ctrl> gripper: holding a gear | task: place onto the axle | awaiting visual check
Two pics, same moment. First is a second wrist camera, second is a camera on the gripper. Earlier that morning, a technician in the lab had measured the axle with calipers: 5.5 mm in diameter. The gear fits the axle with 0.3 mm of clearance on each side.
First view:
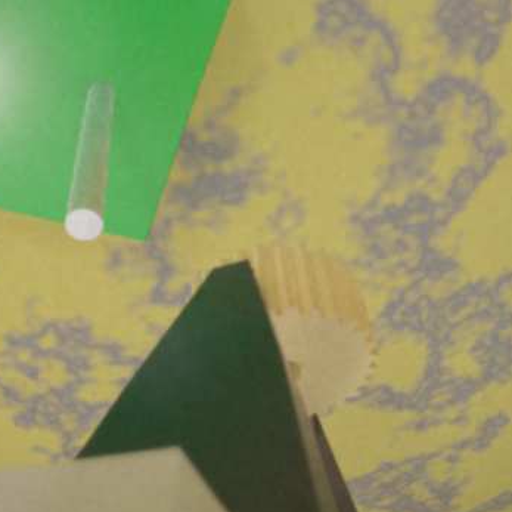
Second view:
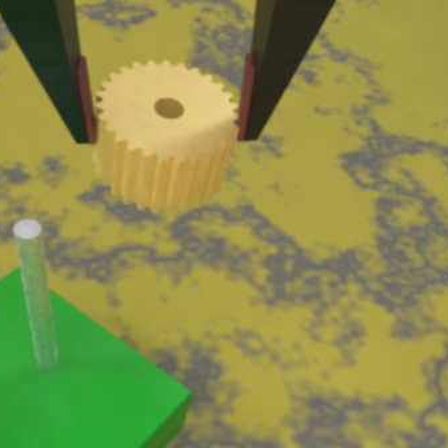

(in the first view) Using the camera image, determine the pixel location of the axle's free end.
(84, 224)
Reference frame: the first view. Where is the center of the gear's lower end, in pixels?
(274, 307)
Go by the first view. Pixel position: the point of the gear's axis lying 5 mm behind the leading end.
(277, 329)
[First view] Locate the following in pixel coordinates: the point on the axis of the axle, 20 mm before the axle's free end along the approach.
(74, 321)
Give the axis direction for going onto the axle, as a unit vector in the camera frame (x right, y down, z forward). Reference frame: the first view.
[-0.18, -0.50, 0.85]
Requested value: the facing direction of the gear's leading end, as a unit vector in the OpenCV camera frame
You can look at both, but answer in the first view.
[-0.10, -0.56, 0.82]
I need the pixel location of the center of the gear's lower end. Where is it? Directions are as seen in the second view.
(160, 164)
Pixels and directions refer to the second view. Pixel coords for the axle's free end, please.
(27, 228)
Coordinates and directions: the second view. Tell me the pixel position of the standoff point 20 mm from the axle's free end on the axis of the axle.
(14, 136)
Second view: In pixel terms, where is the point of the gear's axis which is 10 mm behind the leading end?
(166, 124)
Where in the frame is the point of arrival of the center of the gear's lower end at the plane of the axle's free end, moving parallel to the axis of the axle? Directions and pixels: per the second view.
(159, 170)
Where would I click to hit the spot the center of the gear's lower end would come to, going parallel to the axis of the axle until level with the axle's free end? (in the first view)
(272, 300)
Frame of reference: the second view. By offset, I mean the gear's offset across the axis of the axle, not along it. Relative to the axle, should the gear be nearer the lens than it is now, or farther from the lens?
Nearer
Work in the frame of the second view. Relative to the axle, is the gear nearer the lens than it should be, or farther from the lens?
Farther
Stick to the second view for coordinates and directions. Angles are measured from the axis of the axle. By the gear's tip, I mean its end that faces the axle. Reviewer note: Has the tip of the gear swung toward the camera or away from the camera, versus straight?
The tip has swung 6° away from the camera.
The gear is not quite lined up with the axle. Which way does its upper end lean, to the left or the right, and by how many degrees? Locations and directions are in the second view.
To the right, 2°
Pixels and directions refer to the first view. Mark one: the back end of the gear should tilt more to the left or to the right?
right
